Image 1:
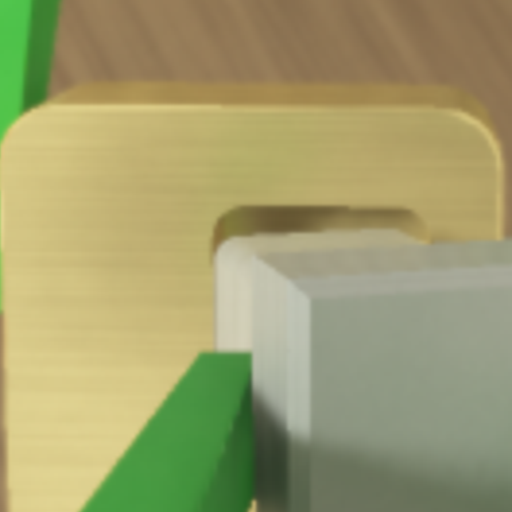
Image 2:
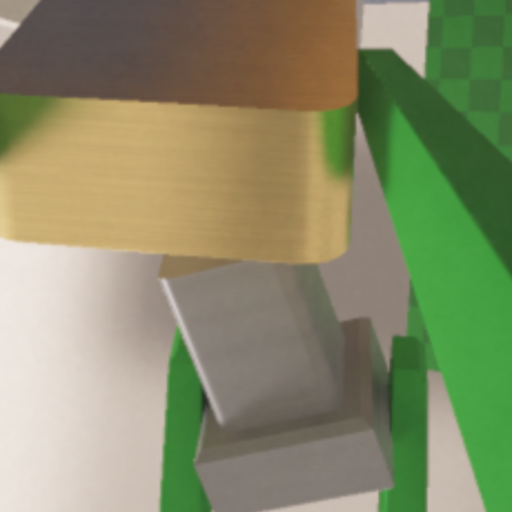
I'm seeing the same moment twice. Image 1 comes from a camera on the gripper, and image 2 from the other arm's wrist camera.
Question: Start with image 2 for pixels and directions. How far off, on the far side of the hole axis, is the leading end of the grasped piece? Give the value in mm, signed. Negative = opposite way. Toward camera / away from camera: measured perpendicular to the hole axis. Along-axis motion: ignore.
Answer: 0.0
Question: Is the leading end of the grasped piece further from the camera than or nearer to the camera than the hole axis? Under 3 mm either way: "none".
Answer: none
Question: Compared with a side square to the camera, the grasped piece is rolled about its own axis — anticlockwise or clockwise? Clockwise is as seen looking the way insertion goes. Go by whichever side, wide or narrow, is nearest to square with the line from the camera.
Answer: anticlockwise
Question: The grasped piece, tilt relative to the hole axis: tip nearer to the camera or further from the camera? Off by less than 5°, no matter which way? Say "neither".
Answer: neither
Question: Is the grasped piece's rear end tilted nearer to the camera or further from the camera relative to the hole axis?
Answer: nearer
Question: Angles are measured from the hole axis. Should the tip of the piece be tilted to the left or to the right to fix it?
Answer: The tip should be tilted to the right.
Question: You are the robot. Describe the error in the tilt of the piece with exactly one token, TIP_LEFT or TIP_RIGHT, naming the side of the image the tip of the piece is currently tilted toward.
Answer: TIP_LEFT
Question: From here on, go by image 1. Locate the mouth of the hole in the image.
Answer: (321, 313)
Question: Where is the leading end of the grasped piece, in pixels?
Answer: (315, 332)
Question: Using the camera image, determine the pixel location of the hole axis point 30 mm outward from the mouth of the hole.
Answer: (291, 428)
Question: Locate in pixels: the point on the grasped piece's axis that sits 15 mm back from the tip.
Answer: (382, 383)
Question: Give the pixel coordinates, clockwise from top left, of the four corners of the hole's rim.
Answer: (211, 205), (431, 207), (429, 419), (214, 417)
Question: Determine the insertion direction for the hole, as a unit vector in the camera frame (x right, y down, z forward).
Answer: [0.02, -0.19, 0.98]
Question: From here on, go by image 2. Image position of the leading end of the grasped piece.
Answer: (226, 232)
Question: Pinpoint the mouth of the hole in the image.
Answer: (227, 184)
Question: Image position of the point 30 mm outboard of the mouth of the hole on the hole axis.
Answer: (225, 413)
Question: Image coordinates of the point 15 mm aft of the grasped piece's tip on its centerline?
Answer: (270, 345)
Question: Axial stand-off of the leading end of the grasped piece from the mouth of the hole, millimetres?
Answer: 5.9 mm
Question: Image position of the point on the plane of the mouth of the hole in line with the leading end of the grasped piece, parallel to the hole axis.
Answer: (226, 184)
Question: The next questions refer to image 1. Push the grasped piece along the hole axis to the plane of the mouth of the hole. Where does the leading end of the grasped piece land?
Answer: (319, 313)
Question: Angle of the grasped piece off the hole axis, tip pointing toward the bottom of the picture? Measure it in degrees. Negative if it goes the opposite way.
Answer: 0.1
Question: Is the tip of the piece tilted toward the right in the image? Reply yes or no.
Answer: no
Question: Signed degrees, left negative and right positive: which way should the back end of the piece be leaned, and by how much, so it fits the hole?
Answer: -20.2°
